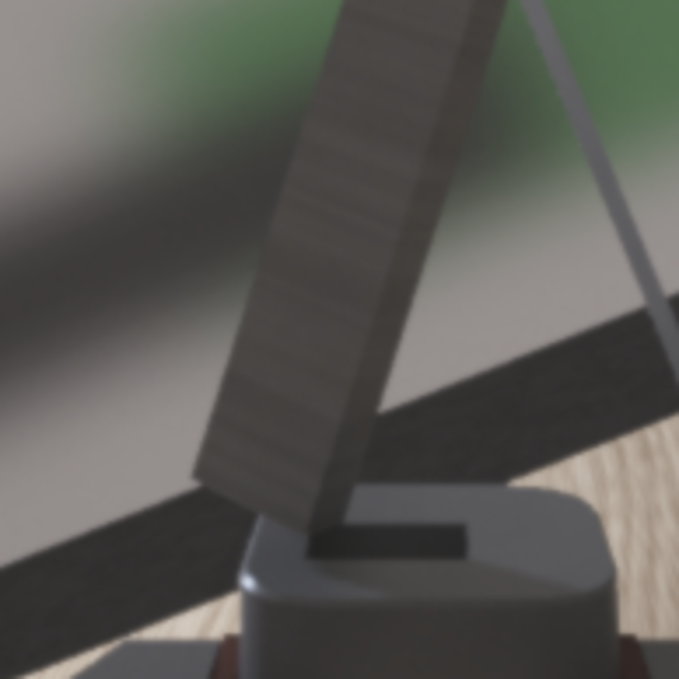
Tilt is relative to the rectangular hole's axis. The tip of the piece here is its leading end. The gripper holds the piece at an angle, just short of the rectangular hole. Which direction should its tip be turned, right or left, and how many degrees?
Right, 17.5 degrees

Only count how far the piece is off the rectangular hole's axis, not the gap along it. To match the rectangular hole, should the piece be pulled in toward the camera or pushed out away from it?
Pulled in

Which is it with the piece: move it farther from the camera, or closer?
Move it closer to the camera, 3.4 mm.

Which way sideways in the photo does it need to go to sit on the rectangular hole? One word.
right

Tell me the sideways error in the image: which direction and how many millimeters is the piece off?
Left, 8.4 mm

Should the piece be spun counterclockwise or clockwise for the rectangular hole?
Counterclockwise

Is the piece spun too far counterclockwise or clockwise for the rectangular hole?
Clockwise

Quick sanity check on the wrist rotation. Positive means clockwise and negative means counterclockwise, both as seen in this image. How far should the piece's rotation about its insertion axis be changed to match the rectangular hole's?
-25.3°

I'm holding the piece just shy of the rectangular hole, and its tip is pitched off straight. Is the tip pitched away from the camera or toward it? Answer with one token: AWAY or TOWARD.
AWAY

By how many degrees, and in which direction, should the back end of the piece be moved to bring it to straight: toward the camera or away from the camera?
1.9°, away from the camera

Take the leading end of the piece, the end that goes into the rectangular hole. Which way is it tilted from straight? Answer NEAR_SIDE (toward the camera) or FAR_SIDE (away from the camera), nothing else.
FAR_SIDE
